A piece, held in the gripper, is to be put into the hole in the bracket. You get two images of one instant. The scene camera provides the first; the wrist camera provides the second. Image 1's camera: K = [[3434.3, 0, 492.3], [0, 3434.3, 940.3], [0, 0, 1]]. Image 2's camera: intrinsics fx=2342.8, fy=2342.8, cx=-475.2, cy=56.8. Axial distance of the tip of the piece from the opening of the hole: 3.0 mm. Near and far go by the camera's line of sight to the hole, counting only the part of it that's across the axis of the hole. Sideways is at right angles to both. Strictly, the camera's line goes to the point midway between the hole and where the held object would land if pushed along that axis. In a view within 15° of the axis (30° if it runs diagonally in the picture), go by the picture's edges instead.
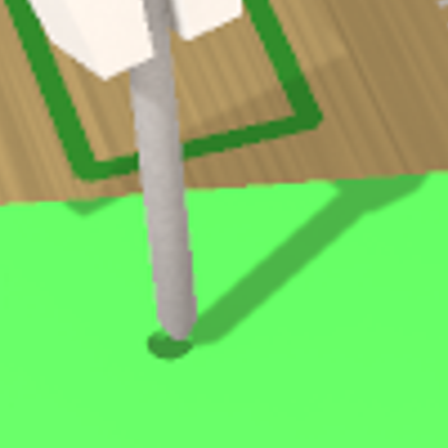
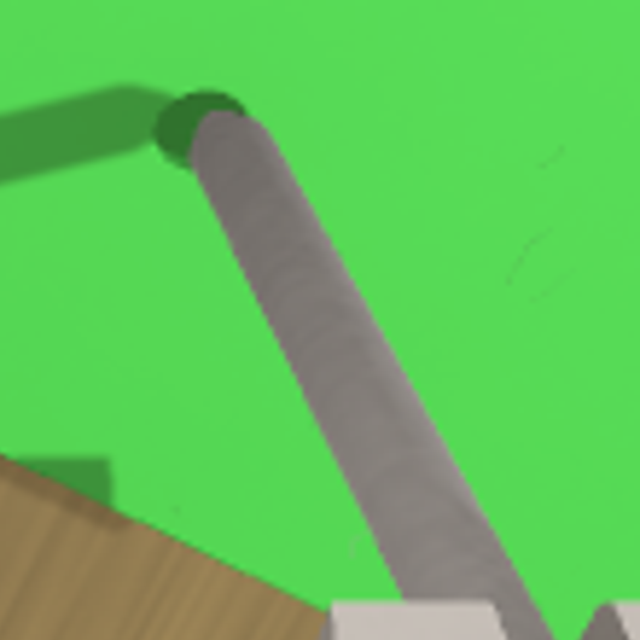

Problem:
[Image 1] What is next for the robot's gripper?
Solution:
Shift the piece 1 mm to the left and 2 mm away from the viewer. Then guide it straight in.
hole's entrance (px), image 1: (170, 342)
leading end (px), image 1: (179, 333)
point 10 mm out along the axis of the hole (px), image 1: (163, 276)
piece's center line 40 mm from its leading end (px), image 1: (148, 49)
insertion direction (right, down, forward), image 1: [0.00, 0.57, 0.82]
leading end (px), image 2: (218, 126)
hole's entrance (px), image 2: (201, 132)
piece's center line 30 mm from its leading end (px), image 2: (401, 475)
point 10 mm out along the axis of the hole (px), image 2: (250, 228)
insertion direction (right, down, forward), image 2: [0.00, -0.47, 0.88]
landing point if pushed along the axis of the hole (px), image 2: (204, 99)
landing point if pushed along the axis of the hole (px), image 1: (181, 352)
